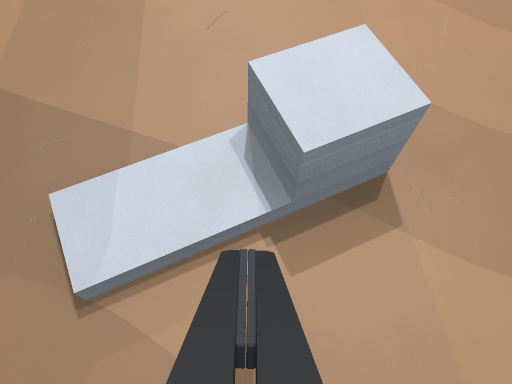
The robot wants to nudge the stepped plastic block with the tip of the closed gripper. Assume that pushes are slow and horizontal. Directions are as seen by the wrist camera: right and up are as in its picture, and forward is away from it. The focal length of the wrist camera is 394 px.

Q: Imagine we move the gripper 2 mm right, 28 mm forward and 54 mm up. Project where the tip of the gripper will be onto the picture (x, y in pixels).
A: (256, 79)

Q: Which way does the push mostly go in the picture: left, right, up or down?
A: up

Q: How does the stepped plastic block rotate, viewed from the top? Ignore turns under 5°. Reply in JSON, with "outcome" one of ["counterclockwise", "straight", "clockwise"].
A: {"outcome": "clockwise"}

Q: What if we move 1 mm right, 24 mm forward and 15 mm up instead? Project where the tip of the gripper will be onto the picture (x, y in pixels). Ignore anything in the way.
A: (252, 198)
